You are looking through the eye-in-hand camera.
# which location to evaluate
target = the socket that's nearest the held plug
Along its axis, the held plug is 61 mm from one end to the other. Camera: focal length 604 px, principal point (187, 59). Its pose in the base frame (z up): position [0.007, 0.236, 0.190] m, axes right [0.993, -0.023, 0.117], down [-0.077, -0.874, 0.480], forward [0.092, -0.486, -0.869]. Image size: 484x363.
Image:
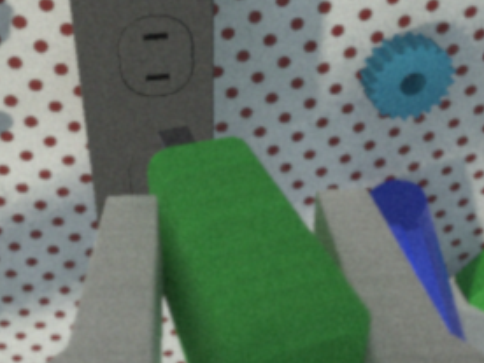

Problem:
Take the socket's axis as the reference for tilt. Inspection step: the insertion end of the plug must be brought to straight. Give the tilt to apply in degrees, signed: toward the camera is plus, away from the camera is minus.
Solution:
5°

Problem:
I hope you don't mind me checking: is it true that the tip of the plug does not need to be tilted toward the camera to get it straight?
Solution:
No

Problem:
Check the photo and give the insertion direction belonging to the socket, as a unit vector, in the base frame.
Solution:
[0.00, 0.00, -1.00]

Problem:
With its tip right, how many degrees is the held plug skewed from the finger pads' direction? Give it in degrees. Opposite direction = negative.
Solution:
-15

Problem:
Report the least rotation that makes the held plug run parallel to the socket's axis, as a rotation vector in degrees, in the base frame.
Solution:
[5, -10, 0]

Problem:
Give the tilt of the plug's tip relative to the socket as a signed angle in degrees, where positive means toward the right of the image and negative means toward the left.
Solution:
-10°

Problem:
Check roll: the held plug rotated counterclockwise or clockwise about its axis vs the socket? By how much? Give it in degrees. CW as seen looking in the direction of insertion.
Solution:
0°

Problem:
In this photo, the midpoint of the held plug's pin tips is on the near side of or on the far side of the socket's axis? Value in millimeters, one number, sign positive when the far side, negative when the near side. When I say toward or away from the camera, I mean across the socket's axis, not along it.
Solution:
-0.6

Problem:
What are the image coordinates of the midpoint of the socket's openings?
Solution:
(156, 57)

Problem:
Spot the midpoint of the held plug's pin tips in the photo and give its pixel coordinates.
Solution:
(173, 157)

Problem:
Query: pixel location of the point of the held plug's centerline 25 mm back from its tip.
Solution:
(211, 232)

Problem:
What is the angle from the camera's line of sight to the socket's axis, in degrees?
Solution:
29

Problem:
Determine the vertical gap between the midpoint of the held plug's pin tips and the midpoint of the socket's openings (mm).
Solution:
44.9

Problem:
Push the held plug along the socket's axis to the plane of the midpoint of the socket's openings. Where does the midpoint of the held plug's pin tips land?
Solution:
(157, 55)
